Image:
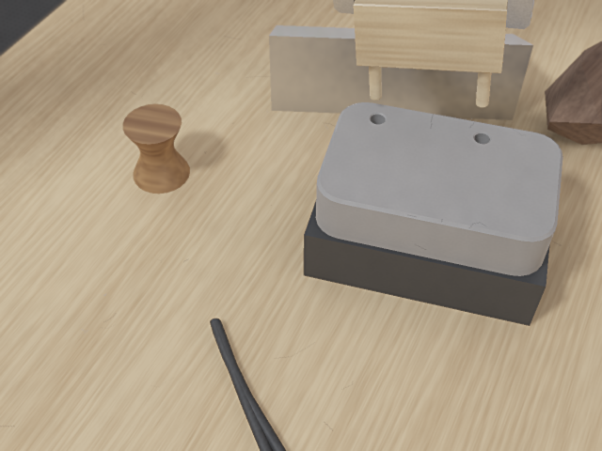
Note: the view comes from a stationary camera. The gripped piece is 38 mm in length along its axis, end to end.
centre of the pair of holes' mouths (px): [429, 128]
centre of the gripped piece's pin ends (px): [428, 101]
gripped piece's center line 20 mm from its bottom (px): [429, 50]
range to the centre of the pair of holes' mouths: 27.2 cm
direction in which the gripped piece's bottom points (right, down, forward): [0.10, 0.70, 0.71]
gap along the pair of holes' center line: 6 mm
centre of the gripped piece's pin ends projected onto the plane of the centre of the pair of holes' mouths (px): [426, 114]
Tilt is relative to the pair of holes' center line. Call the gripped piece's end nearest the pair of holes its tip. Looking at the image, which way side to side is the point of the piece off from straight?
Right
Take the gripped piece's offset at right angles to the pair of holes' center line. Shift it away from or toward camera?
Toward
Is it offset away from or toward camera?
Away
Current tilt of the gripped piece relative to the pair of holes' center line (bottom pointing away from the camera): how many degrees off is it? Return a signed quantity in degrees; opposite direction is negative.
-3
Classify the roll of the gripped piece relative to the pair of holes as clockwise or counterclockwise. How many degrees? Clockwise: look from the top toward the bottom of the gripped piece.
2 degrees counterclockwise
